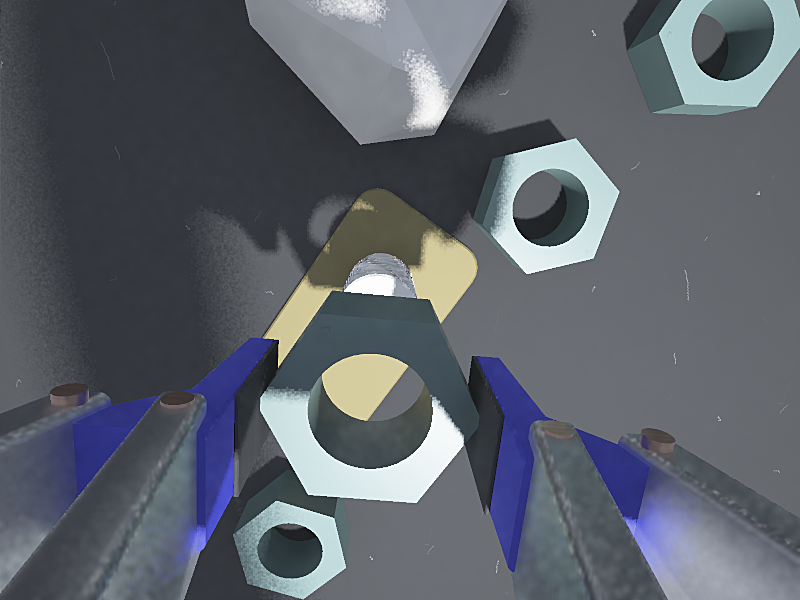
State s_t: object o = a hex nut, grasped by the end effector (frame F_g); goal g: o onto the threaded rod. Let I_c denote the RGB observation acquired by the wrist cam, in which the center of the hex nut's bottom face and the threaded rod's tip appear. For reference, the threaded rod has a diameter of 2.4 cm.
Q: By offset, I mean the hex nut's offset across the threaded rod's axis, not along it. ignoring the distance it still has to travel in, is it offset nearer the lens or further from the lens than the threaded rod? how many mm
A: further from the lens, 8 mm

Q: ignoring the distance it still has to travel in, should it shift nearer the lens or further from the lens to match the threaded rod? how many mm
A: nearer the lens, 8 mm

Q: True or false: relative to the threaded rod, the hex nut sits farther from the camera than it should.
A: True
